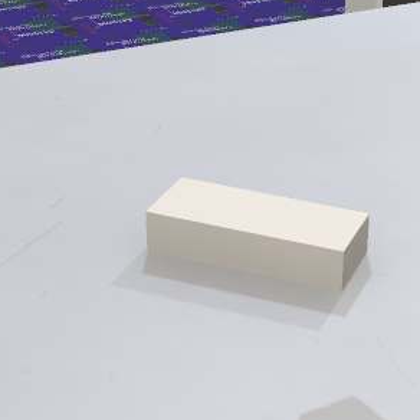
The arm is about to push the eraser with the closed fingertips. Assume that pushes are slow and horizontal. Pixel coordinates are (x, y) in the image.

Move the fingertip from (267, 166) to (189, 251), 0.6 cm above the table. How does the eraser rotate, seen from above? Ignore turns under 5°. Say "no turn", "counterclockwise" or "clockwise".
counterclockwise
